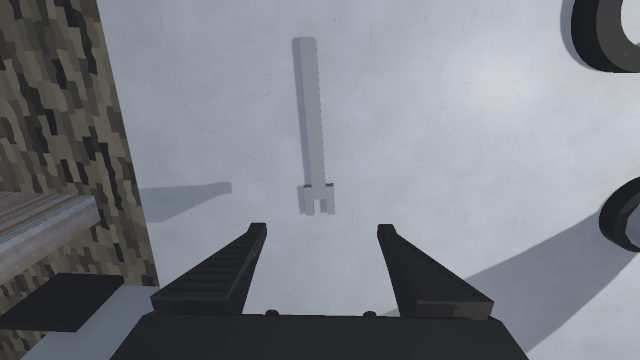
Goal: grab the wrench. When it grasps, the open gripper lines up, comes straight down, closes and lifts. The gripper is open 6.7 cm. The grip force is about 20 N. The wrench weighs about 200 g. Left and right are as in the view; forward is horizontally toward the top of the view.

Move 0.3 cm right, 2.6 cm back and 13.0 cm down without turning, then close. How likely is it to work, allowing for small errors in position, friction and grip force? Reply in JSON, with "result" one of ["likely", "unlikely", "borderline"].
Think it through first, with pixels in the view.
Open fingertips: (294, 186) and (355, 187)
Their height above the table: 0.3 cm
Way in: clear.
The fingers overlap it by 0.6 cm from their tips.
Width at the pads: 3.2 cm
Once gripped, the pads press on it head-on.
Weight: about 200 g
Center of mass: (315, 143), 4.8 cm horizontally from the middle of where it's gripped
The pads can hold that.
Answer: {"result": "likely"}
